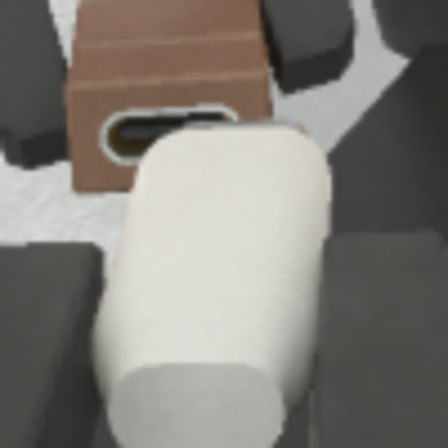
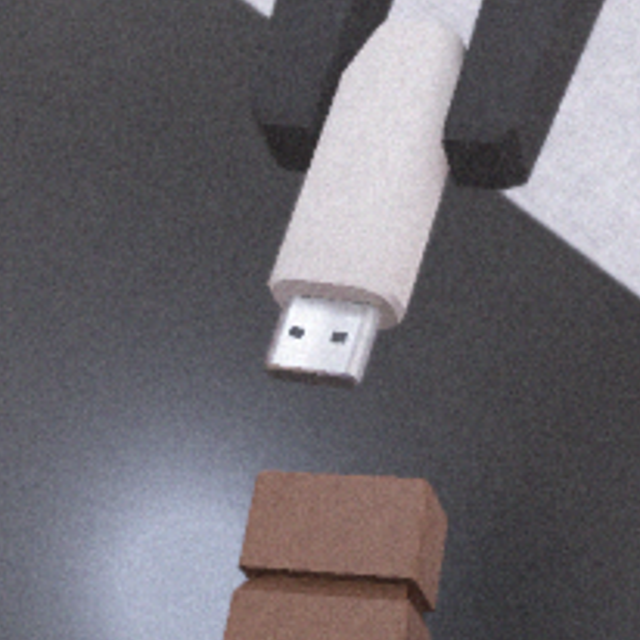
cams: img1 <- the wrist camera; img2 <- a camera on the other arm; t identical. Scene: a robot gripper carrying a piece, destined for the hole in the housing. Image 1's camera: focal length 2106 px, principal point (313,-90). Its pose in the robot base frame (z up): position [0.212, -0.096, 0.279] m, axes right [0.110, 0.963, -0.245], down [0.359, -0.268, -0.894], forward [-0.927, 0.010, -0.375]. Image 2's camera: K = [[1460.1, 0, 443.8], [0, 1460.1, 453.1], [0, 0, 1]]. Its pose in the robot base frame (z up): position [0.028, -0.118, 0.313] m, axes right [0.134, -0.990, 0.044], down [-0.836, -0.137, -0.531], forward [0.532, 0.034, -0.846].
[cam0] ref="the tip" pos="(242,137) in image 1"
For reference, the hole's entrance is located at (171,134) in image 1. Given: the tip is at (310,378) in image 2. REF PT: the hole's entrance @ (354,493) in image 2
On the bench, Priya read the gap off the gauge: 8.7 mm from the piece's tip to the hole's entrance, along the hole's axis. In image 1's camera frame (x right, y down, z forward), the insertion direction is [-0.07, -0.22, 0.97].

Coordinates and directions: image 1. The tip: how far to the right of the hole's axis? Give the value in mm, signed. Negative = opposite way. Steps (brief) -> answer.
Tip at (242,137), hole at (171,134)
Gap along the axis ≈ 8.7 mm
Pushed straight in, it lands at (237,96)
Its miss has a component of 68.4 px right
Scale that way ≈ 14.91 px/mm
Offset = 68.4 / 14.91 = 4.6 mm
Final answer: 4.6
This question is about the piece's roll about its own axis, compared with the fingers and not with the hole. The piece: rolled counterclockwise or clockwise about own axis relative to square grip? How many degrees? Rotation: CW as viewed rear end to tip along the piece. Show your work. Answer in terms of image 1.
Across its tip, its midline runs from (177,139) to (307,135)
Square in the fingers, that would run from (177,139) to (307,135)
So it's rolled about 0°
Final answer: 0°
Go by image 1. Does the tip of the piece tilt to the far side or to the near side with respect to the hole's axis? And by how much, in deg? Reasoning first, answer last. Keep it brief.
Tip at (242,137)
30 mm back along its center line: (204,361)
If it were straight, that would be at (265,333)
The difference has a component of 24.4 px to the far side
At about 18.87 px/mm, that's 24.4 / 18.87 = 1.3 mm
Its rear end leans asin(1.3 / 30) = 2° that way, so its tip points to the near side
Final answer: 2° to the near side
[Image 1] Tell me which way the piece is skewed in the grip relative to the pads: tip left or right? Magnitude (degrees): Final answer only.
0°
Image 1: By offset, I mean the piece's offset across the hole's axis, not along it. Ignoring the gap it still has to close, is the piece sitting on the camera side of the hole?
Yes
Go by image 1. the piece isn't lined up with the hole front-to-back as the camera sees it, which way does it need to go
back, away from the camera
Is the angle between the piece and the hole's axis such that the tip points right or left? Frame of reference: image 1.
Right
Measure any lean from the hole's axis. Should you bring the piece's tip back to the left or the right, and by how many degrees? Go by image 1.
The left, 6°
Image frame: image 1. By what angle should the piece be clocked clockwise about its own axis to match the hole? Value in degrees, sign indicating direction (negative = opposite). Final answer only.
0
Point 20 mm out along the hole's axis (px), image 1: (173,245)
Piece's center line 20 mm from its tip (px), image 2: (376,177)
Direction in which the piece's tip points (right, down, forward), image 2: [-0.25, 0.88, -0.41]
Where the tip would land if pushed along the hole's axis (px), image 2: (290,477)
